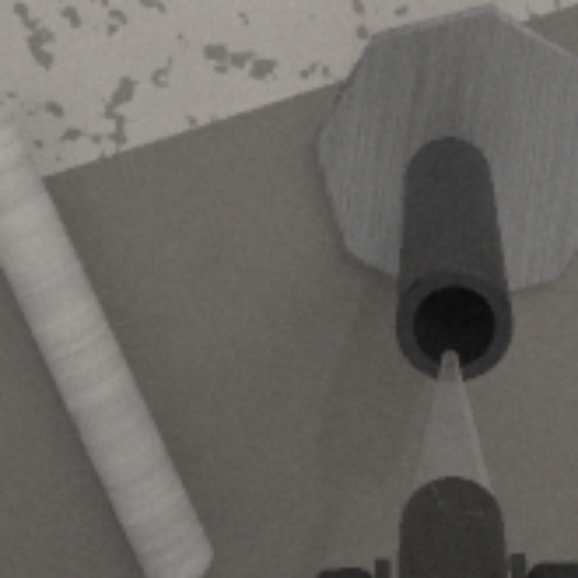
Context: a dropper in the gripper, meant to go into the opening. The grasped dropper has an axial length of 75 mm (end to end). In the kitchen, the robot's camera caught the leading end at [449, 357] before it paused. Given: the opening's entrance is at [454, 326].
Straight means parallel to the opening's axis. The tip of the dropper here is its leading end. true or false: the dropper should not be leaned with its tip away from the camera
true
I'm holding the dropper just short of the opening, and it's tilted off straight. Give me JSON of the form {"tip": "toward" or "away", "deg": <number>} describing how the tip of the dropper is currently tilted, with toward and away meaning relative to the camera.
{"tip": "away", "deg": 2}
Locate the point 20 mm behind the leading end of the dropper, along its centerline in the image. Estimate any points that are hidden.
[450, 440]
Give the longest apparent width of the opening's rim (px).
83 px
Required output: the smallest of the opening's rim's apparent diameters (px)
80 px
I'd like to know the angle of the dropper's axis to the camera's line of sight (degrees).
21°
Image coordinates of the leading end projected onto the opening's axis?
[455, 353]
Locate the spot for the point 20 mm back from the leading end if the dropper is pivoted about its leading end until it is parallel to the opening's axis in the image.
[452, 448]
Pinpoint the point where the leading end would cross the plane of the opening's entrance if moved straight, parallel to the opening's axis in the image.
[449, 330]
